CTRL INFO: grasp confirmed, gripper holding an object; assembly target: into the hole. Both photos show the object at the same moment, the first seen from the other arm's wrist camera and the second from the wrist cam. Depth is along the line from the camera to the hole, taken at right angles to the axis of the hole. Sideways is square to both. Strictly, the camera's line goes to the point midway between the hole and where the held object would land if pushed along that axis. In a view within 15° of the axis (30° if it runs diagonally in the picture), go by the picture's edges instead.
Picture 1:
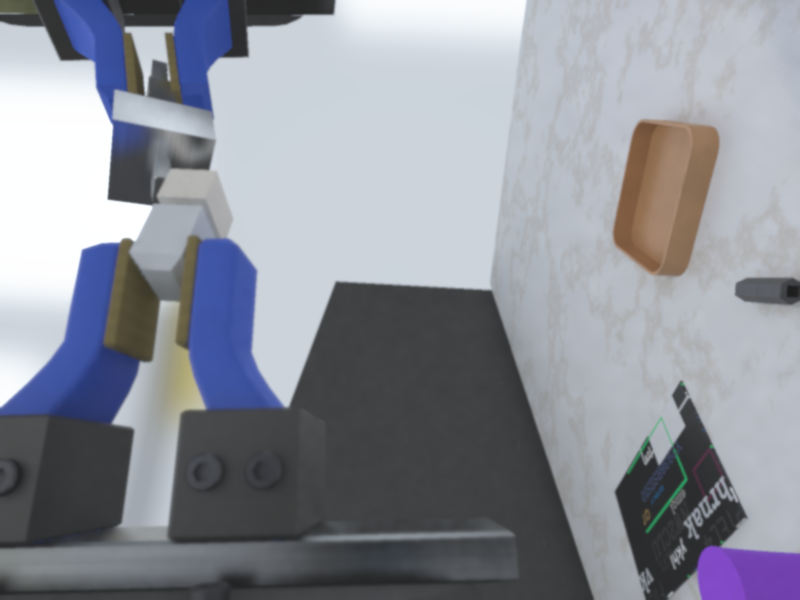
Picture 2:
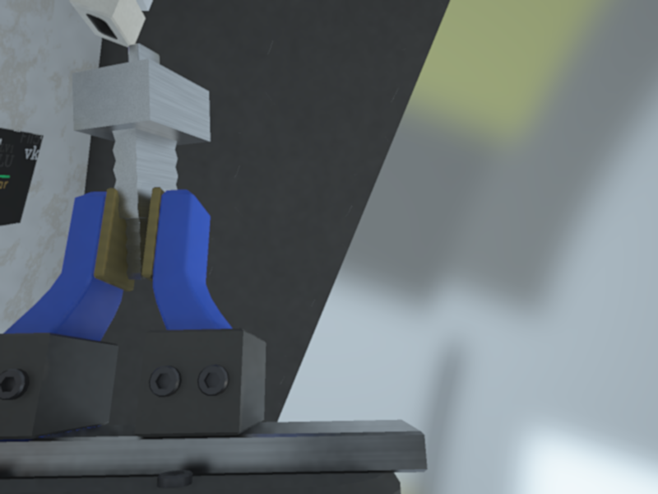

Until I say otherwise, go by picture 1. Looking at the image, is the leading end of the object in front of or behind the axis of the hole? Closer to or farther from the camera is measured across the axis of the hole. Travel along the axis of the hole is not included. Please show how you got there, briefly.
Picture 1: leading end at (161, 190), hole at (204, 193)
Picture 2: leading end at (144, 50), hole at (102, 27)
Let g be the gap along the axis, d the offset away from picture 1's camera, and s the offset to the right in picture 1
s ≈ -7.5 mm
In picture 1 it looks -2.9 mm out along the axis: 0.74 g - 0.68 d - 0.03 s = -2.9
In picture 2 it looks 0.0 mm out along the axis: 0.95 g + 0.15 d + 0.28 s = 0.0
Solving: g = 1.3 mm, d = 6.0 mm
=> behind

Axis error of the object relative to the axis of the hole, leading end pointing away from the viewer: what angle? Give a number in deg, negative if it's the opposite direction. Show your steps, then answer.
Leading end at (161, 190)
50 mm back along its center line: (157, 78)
If it were straight, that would be at (224, 63)
The difference has a component of 37.7 px away from the viewer
At about 3.07 px/mm, that's 37.7 / 3.07 = 12.3 mm
Its tail end leans asin(12.3 / 50) = 14° that way, so its leading end points toward the viewer
=> -14

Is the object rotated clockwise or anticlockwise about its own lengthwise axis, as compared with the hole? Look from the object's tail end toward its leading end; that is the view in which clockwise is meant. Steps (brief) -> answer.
Across its leading end, its midline runs from (153, 189) to (169, 191)
Matched to the hole, that would run from (153, 192) to (168, 189)
So it's rolled about 25° anticlockwise
=> anticlockwise

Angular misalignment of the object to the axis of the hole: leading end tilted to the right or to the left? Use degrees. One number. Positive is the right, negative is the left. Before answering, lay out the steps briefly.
Leading end at (161, 190)
50 mm back along its center line: (157, 78)
If it were straight, that would be at (224, 63)
The difference has a component of 56.5 px to the left
At about 4.26 px/mm, that's 56.5 / 4.26 = 13.3 mm
Its tail end leans asin(13.3 / 50) = 15° that way, so its leading end points to the right
=> 15

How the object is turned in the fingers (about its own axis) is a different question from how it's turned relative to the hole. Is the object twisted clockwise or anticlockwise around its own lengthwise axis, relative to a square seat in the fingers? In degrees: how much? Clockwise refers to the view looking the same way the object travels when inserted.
anticlockwise, 18 degrees
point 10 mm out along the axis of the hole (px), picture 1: (217, 162)
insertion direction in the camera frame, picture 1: [-0.06, 0.79, -0.61]
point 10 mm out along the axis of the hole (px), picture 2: (85, 68)
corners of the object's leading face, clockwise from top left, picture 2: (126, 45), (138, 42), (160, 55), (149, 57)
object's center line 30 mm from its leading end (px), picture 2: (147, 185)
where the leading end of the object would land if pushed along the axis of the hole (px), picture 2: (146, 45)
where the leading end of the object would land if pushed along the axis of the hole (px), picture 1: (159, 194)

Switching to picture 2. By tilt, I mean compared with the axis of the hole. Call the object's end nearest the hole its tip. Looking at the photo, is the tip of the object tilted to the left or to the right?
To the left.
